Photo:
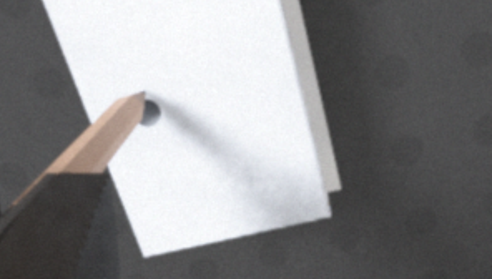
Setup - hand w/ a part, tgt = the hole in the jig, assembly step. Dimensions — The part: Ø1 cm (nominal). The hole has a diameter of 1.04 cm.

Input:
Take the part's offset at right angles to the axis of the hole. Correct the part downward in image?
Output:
Yes
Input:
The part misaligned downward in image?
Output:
No
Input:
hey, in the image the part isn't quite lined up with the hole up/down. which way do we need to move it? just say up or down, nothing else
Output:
down
